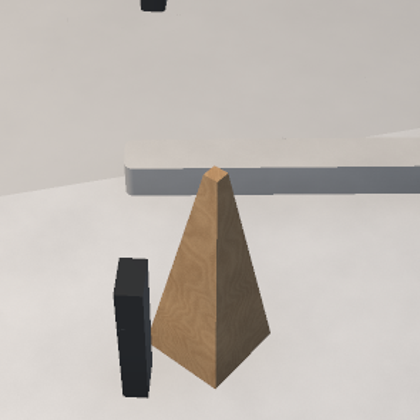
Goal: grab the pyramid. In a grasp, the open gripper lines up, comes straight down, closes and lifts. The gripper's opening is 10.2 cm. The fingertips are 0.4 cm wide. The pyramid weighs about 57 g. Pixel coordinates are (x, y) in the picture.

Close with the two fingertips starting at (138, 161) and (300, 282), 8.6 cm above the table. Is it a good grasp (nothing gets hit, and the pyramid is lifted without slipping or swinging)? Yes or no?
Yes
